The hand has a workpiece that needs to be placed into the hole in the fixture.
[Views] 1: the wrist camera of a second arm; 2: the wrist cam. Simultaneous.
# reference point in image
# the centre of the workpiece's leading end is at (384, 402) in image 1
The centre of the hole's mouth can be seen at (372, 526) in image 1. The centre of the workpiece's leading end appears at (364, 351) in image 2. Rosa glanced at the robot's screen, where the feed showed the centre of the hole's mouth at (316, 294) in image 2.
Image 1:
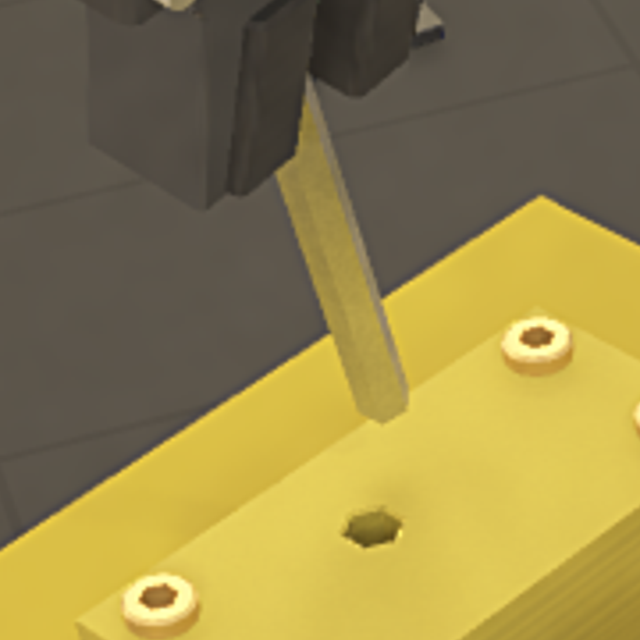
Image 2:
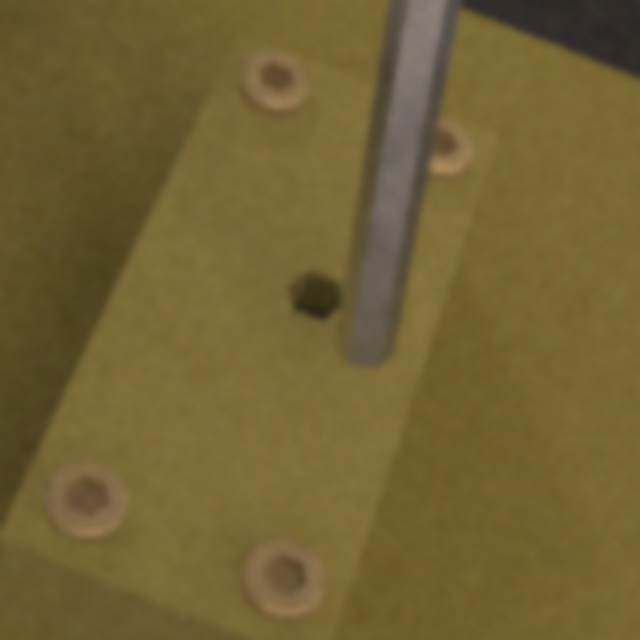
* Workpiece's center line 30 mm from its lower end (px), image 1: (319, 206)
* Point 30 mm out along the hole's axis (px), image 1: (333, 254)
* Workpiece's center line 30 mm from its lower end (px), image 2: (415, 57)
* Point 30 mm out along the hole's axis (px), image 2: (393, 99)
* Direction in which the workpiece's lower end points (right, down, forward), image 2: [-0.17, 0.85, 0.50]
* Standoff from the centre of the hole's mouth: 6.6 mm
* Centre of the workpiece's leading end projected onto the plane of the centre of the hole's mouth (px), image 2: (347, 386)
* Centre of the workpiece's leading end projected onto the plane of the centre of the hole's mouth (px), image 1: (392, 458)
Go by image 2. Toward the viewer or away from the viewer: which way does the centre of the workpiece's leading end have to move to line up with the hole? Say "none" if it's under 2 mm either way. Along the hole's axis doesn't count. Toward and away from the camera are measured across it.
Away
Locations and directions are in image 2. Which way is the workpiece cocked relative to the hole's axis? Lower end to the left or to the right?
Right
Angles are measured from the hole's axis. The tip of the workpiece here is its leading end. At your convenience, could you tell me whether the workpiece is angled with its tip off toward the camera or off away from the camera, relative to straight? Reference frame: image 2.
Toward
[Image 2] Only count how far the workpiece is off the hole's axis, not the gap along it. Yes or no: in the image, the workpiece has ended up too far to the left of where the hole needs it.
No
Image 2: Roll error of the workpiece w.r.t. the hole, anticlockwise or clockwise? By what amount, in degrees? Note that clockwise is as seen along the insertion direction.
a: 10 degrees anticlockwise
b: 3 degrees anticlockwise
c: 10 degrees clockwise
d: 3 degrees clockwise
a
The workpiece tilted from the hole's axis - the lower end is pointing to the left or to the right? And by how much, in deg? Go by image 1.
Right, 6 degrees
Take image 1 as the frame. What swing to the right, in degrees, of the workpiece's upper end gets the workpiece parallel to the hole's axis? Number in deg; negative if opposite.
6
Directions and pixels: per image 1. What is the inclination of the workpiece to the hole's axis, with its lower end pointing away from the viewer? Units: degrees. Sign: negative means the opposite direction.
18
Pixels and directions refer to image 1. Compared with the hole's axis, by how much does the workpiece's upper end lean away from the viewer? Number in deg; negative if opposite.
-18
